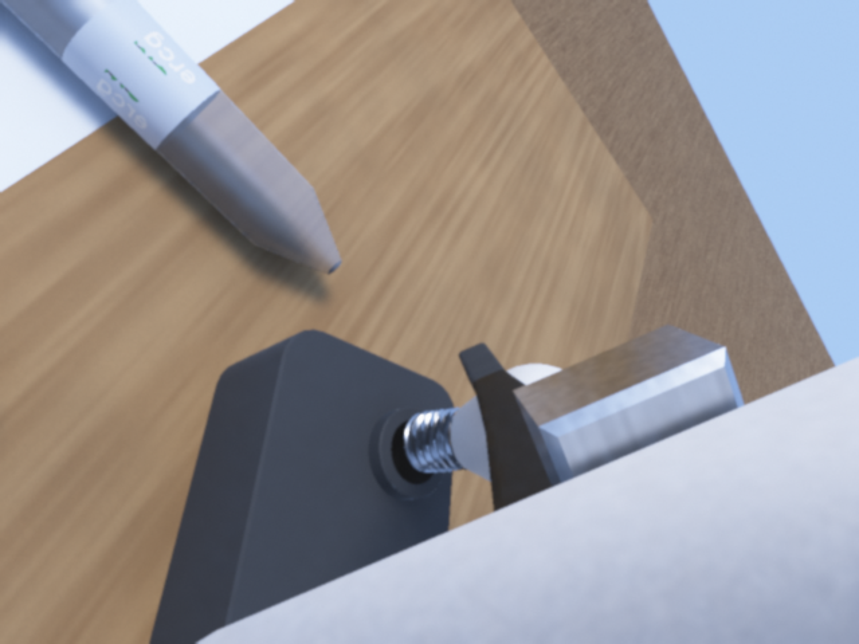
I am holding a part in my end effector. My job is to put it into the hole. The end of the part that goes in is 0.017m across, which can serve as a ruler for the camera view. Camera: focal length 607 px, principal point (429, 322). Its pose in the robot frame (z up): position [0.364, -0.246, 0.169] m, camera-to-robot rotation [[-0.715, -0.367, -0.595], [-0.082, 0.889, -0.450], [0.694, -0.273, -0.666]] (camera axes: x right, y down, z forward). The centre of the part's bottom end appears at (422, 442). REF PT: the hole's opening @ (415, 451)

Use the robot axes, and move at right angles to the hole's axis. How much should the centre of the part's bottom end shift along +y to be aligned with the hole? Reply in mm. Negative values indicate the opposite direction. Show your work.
Move toward the bottom of the picture ≈ 2.2 mm, along [-0.37, 0.93, 0.00]
Move to the far side ≈ -1.1 mm, along [-0.93, -0.37, 0.00]
y: 2.2 × 0.93 + -1.1 × -0.37 = 2.5 mm
So: 2.5
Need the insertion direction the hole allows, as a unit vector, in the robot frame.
[0.00, 0.00, -1.00]
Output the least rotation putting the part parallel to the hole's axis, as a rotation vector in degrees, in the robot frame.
[2, 6, 0]
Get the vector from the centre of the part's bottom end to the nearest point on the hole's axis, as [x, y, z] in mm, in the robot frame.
[0.2, 2.5, 0.0]
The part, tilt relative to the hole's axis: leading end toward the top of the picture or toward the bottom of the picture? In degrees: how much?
Up, 4°
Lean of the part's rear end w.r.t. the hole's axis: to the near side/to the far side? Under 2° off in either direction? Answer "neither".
Far side
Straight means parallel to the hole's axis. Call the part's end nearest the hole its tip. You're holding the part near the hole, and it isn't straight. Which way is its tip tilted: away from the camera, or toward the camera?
toward
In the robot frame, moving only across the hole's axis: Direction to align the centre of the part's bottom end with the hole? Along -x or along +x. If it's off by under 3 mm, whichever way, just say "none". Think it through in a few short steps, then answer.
Move toward the bottom of the picture ≈ 2.2 mm, along [-0.37, 0.93, 0.00]
Move to the far side ≈ -1.1 mm, along [-0.93, -0.37, 0.00]
x: 2.2 × -0.37 + -1.1 × -0.93 = 0.2 mm
So: none
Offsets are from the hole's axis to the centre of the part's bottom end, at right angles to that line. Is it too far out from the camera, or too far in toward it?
Too far out from the camera, 1.1 mm.
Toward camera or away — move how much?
1.1 mm toward the camera.
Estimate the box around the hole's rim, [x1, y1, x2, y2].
[390, 420, 437, 484]
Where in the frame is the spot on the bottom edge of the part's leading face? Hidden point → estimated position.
(425, 469)
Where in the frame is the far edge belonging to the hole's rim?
(436, 447)
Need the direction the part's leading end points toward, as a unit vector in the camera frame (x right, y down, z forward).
[-0.76, 0.20, 0.62]
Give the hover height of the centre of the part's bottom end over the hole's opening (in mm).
2.4 mm
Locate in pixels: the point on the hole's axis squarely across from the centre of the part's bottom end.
(420, 450)
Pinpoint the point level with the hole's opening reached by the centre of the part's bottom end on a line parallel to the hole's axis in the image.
(416, 443)
